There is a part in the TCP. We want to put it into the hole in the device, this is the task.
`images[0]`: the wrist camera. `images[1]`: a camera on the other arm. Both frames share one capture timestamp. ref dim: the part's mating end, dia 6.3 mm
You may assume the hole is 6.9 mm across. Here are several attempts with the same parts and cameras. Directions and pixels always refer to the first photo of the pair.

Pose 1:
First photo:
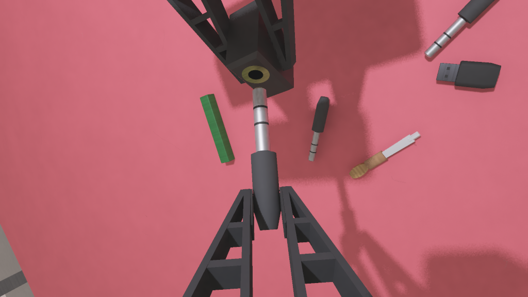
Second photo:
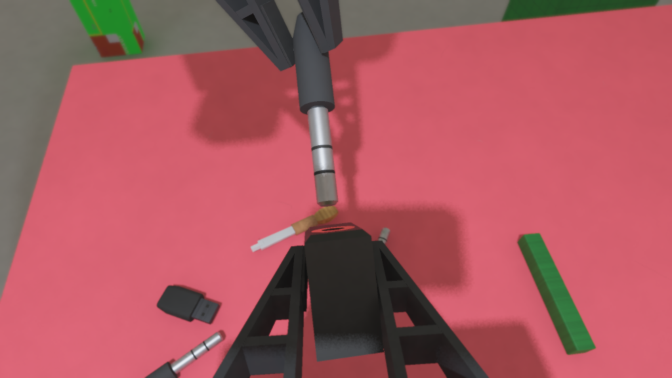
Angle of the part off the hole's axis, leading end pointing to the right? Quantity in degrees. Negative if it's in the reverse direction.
-5

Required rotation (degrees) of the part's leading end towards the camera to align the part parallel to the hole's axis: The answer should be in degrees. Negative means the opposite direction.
-8
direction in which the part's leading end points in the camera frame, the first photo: [-0.07, -0.96, 0.26]
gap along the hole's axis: 7 mm

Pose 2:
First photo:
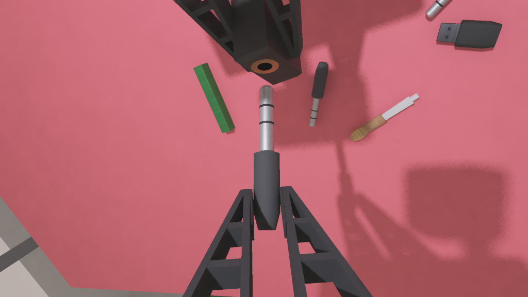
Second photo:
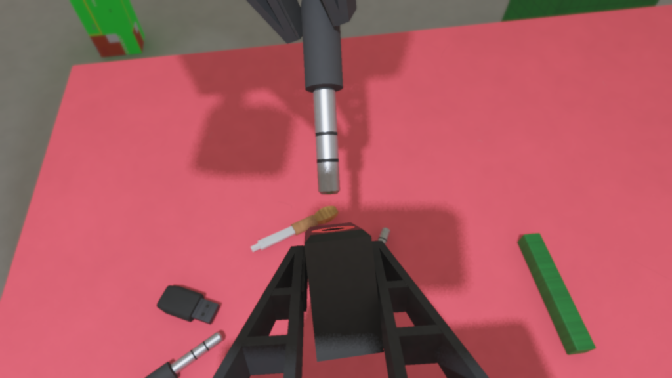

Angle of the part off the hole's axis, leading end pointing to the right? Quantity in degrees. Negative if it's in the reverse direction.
4
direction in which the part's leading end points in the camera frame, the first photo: [0.00, -0.97, 0.22]
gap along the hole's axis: 10 mm

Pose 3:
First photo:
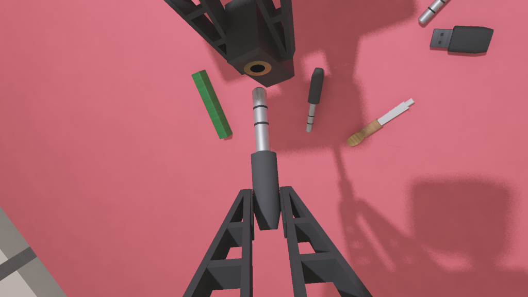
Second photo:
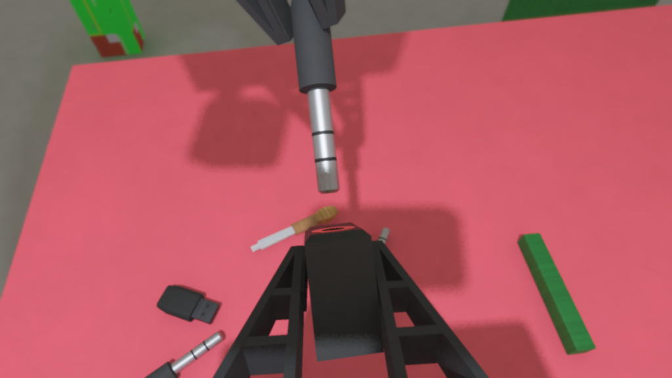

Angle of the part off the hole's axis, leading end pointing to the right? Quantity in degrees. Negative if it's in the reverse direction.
0

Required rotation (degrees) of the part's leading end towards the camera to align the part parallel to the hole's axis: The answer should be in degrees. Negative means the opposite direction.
0
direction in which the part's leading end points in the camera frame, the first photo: [-0.07, -0.96, 0.26]
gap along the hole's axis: 10 mm
